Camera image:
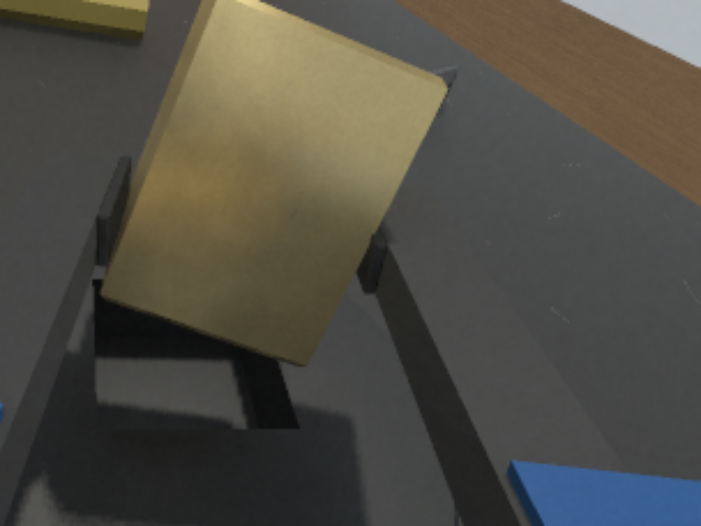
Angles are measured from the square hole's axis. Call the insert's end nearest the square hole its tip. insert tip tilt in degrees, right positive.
-7.5

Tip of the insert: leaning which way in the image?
Left

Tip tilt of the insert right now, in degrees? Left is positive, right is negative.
+7.5°

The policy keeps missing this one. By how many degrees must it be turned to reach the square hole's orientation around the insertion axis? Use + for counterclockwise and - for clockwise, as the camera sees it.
11.6°

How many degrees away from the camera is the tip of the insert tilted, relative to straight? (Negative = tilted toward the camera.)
-19.6°

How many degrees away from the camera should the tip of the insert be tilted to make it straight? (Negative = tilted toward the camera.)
19.6°

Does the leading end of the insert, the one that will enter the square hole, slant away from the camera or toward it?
toward

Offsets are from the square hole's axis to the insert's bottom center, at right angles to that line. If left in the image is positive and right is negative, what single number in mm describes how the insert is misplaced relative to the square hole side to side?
+1.2 mm

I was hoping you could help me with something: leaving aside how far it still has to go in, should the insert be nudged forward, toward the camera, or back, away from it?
back

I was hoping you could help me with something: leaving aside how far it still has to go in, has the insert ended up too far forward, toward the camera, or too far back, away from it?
forward

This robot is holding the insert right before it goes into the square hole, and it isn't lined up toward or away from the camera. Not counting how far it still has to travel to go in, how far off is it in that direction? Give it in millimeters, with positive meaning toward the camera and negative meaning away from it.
+5.2 mm
